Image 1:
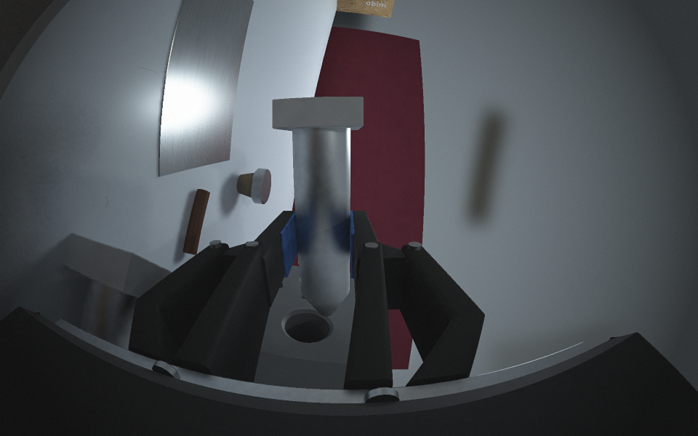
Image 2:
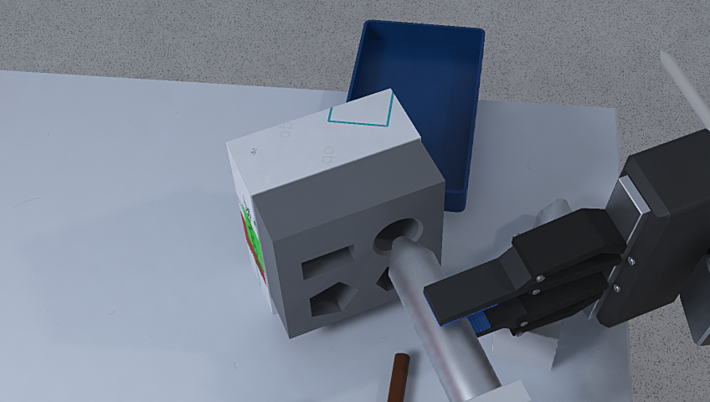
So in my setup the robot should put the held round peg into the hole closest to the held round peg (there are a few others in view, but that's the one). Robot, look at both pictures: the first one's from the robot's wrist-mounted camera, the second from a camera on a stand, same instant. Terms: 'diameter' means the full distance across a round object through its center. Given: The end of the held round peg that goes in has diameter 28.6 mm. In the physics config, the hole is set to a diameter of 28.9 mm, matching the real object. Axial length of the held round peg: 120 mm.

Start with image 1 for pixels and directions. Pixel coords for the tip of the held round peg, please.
[326, 312]

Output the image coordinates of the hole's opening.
[307, 324]

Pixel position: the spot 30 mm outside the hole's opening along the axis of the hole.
[310, 285]

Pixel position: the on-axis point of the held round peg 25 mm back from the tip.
[324, 278]

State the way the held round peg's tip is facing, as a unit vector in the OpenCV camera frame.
[0.00, 0.96, 0.28]

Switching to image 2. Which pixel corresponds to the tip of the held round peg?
[399, 240]

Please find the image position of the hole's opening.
[398, 237]

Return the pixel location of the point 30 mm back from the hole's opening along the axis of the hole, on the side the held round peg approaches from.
[419, 275]

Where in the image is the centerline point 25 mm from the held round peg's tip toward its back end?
[417, 276]

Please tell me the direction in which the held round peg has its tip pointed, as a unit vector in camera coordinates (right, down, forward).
[-0.38, -0.79, 0.48]

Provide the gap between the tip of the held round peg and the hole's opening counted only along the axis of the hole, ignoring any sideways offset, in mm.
9.5

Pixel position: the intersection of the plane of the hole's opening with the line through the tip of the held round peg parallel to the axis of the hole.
[392, 228]

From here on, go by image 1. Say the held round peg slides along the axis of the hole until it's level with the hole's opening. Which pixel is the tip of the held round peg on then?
[325, 323]

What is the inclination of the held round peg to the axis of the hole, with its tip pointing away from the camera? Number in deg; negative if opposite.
0

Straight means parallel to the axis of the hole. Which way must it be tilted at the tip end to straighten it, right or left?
left

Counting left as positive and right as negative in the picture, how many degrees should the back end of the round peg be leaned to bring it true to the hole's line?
-7°

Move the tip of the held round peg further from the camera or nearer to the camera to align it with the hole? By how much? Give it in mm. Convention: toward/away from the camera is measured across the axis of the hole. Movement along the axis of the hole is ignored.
3.1 mm nearer

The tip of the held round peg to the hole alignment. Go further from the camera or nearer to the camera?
nearer

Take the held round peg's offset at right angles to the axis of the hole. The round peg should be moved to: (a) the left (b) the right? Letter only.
a

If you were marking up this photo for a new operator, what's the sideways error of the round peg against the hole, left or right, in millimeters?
Right, 11.0 mm
